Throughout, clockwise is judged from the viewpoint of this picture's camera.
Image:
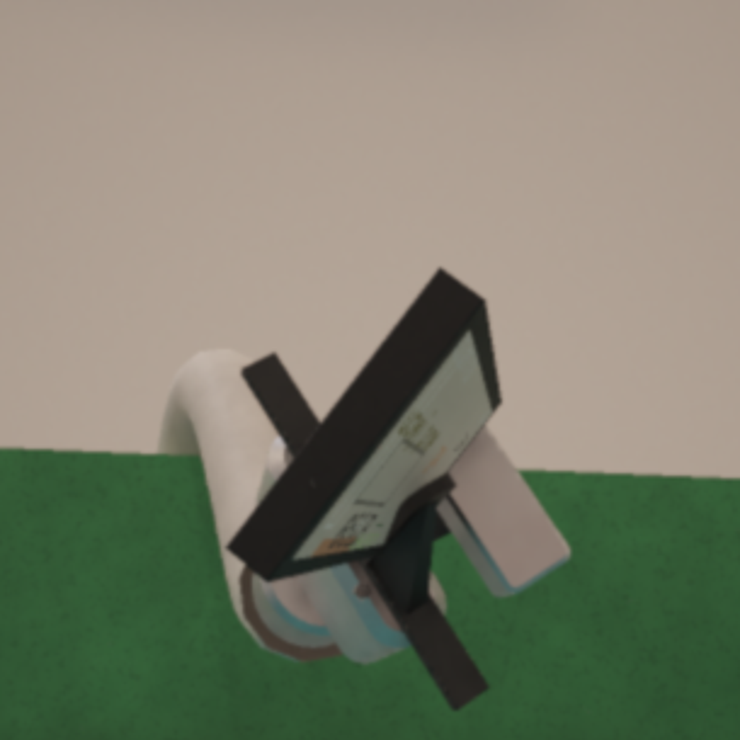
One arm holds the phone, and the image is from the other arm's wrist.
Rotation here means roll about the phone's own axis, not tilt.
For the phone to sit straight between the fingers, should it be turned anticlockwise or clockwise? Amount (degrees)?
clockwise, 19°
